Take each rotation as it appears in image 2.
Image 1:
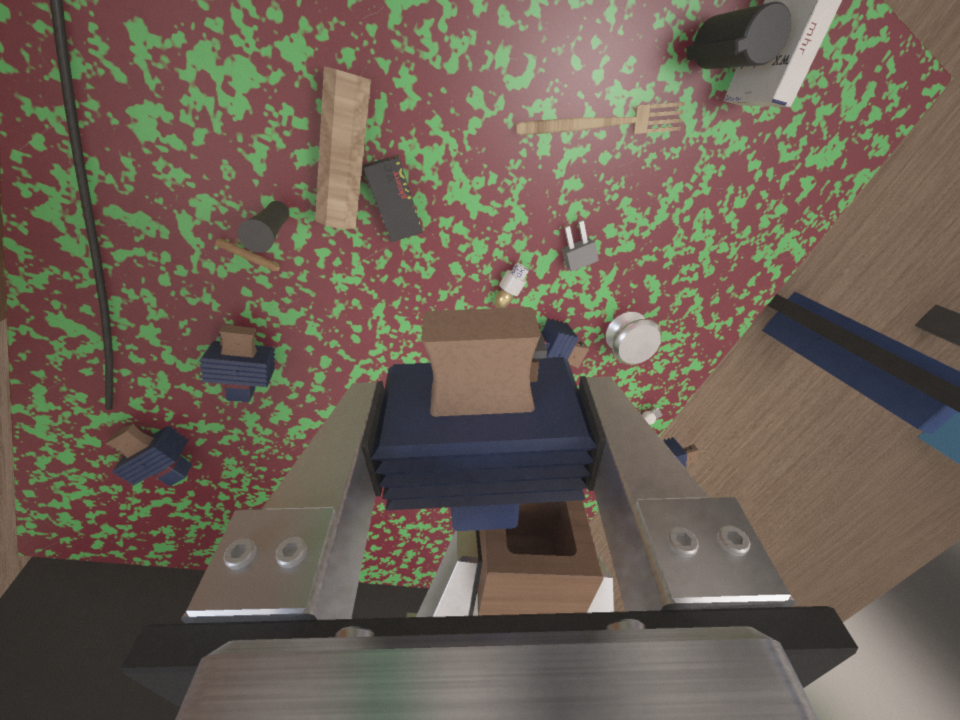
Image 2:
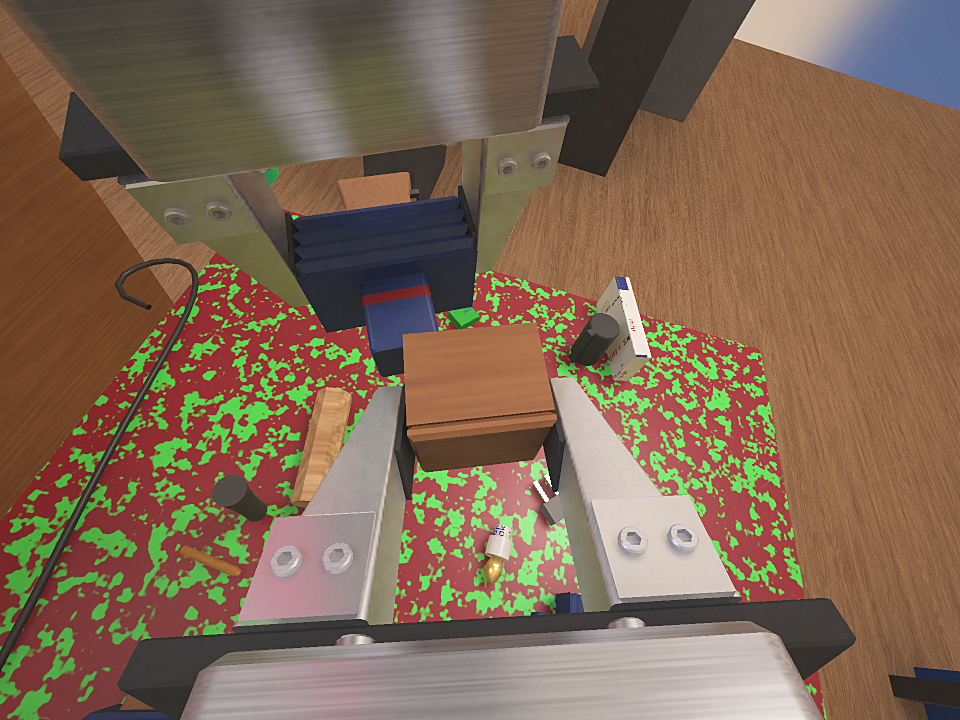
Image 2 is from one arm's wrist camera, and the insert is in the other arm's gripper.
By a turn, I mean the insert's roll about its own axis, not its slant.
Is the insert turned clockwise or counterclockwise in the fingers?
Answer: Clockwise
